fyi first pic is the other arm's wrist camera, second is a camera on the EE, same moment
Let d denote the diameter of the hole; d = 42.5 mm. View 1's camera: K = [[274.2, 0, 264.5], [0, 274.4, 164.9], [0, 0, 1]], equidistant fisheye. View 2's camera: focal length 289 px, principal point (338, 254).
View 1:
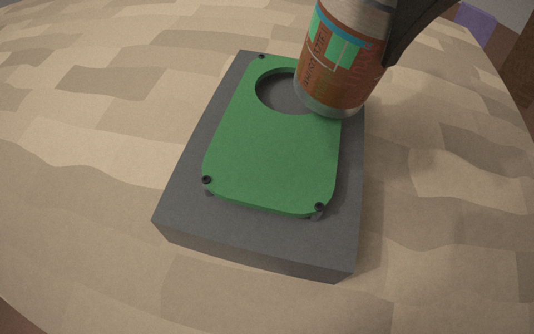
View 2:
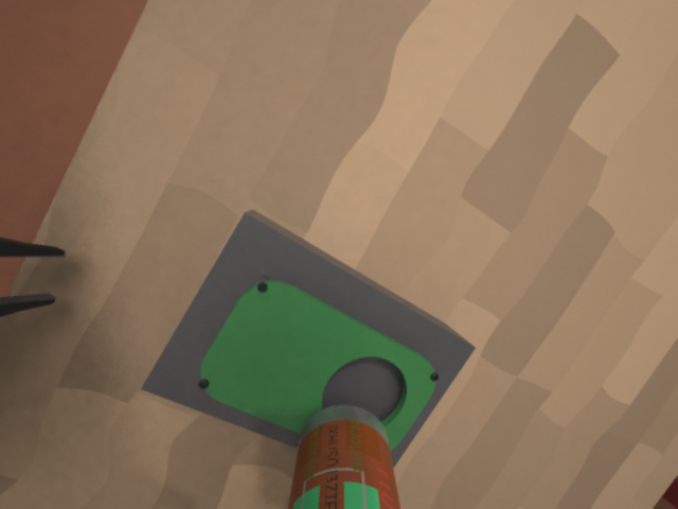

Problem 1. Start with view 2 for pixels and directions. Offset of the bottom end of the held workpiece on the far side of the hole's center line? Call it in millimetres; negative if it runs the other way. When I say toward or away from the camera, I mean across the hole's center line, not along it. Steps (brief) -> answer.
View 2: leading end at (343, 439), hole at (365, 396)
View 1: leading end at (328, 89), hole at (291, 88)
Let g be the gap along the axis, d the offset away from view 2's camera, and s the offset to the right in view 2
s ≈ -15.8 mm
In view 2 it looks 12.6 mm out along the axis: 0.65 g + 0.76 d + 0.06 s = 12.6
In view 1 it looks 20.2 mm across the axis (right is positive): 0.73 d - 0.68 s = 20.2
Solving: g = 5.7 mm, d = 13.0 mm
=> 13.0

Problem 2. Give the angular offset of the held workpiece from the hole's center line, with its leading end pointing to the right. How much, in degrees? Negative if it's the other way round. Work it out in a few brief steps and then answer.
Leading end at (343, 439)
20 mm back along its center line: (344, 481)
If it were straight, that would be at (353, 480)
The difference has a component of 9.5 px to the left
At about 2.54 px/mm, that's 9.5 / 2.54 = 3.7 mm
Its tail end leans asin(3.7 / 20) = 11° that way, so its leading end points to the right
=> 11

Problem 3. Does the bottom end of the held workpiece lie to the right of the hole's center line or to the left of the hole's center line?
left
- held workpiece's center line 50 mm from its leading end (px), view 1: (361, 19)
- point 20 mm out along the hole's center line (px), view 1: (295, 60)
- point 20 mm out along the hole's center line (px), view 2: (378, 428)
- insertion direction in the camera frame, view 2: [-0.18, -0.19, 0.96]
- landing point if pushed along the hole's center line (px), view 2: (341, 429)
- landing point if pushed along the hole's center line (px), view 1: (326, 97)
